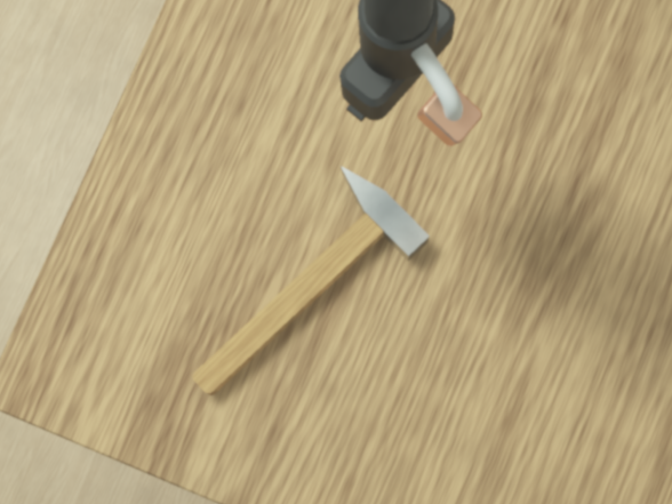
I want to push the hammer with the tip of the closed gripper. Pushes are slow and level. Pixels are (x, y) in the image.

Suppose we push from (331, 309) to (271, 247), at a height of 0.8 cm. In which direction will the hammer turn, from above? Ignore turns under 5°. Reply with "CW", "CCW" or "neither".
CW
